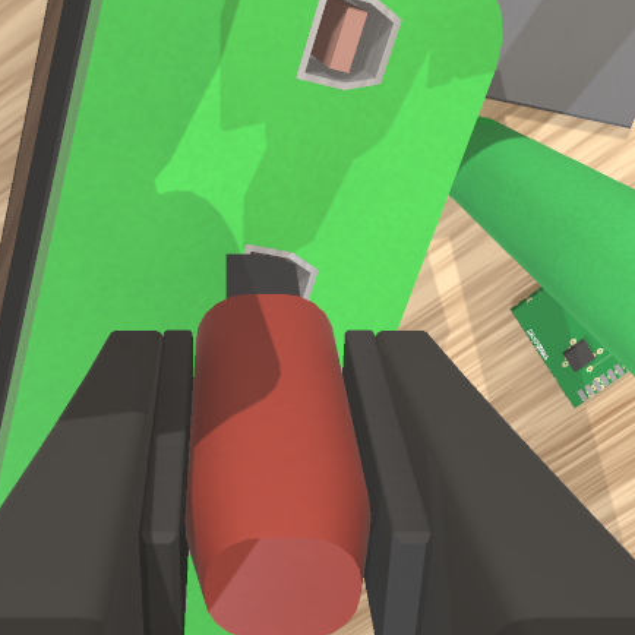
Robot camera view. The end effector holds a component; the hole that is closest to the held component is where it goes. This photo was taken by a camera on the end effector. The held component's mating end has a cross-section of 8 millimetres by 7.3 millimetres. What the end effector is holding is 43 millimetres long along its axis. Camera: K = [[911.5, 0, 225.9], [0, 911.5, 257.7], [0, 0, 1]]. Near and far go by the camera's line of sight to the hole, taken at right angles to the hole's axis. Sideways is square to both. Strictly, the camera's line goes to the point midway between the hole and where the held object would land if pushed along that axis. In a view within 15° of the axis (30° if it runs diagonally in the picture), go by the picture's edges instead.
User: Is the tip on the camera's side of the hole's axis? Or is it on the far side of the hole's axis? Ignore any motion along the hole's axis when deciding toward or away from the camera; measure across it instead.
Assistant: camera's side
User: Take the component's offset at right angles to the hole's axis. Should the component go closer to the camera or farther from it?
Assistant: Farther
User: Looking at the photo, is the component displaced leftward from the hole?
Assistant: Yes
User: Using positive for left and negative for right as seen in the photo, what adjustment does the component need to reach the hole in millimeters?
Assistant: -1.0 mm
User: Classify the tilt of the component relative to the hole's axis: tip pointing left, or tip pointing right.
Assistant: right
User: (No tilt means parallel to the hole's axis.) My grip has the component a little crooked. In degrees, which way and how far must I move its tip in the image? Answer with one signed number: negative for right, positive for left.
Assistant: 10°
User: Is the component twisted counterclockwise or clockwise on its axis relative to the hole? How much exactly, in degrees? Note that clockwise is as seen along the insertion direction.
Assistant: counterclockwise, 16 degrees
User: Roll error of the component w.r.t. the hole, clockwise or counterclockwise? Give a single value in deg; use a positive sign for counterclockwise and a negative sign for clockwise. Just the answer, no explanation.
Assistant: 16
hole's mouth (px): [272, 290]
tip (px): [260, 287]
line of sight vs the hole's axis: 29 degrees
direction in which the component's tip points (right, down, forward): [0.00, -0.43, 0.90]
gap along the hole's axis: 4.7 mm
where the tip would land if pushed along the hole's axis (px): [251, 268]
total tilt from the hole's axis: 11 degrees
